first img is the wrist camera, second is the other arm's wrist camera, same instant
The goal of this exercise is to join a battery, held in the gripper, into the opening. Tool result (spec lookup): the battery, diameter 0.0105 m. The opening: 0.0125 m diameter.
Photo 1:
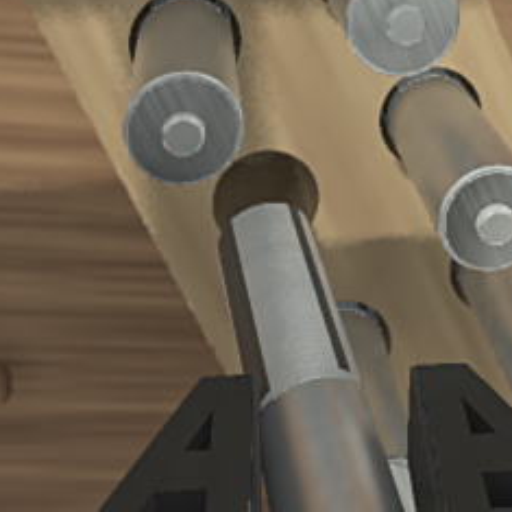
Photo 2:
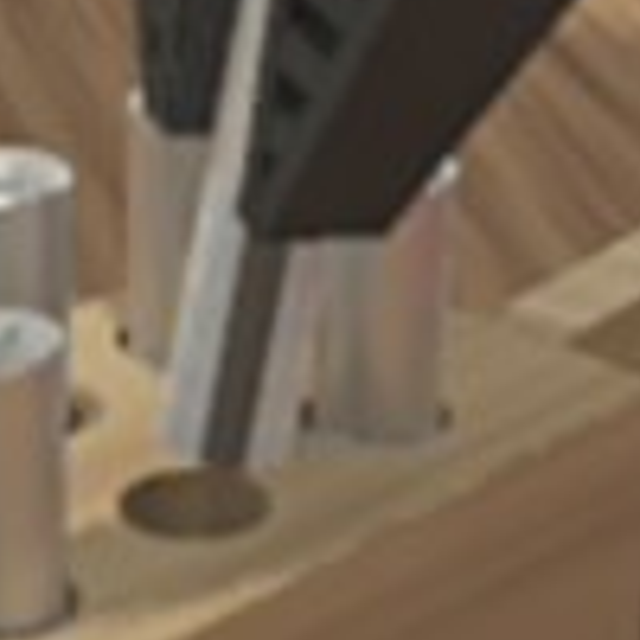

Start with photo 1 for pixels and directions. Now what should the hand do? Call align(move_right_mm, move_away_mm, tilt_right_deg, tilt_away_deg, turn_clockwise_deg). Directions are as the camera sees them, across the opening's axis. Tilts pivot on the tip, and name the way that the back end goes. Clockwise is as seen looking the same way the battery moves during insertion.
align(0.9, -1.7, -5, -14, 0)
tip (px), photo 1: (263, 238)
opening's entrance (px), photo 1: (265, 201)
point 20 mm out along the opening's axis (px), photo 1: (283, 311)
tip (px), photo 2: (220, 452)
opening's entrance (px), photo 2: (194, 504)
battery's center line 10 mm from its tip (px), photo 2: (244, 331)
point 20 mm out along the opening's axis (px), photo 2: (199, 276)
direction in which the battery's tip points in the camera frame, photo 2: [-0.12, 0.91, 0.40]
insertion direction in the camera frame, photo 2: [0.08, 0.83, 0.55]
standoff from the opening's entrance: 5 mm
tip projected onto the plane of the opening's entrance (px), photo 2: (218, 504)
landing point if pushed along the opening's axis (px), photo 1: (260, 216)
